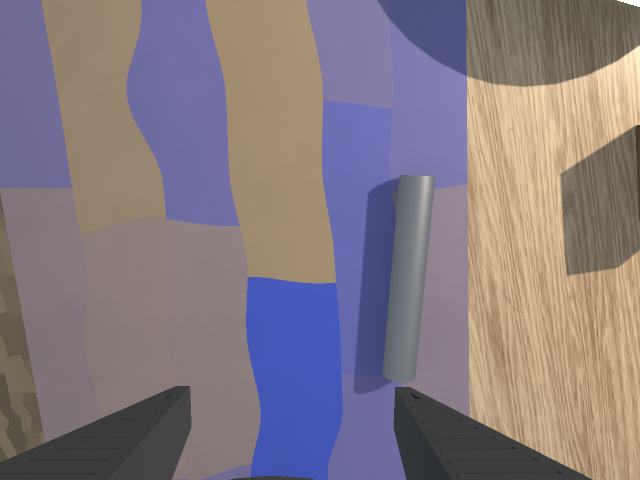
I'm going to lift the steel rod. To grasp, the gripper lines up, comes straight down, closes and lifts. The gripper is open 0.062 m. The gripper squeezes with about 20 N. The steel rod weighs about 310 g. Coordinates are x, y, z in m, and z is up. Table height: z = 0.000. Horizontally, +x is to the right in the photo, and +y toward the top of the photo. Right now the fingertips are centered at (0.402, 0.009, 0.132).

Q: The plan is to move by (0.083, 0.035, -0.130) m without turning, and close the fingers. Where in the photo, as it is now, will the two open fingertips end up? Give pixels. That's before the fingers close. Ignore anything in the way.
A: (386, 234) and (486, 235)

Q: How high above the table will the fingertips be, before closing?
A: 0.002 m

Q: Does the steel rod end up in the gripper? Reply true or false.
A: true

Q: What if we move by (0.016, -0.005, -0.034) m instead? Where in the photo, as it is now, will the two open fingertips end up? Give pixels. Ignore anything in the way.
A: (258, 368) and (416, 369)

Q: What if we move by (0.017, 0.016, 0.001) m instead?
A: (246, 356) and (454, 357)

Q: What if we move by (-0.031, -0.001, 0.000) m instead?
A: (86, 411) and (291, 411)

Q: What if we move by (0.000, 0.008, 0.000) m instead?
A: (189, 382) and (395, 382)
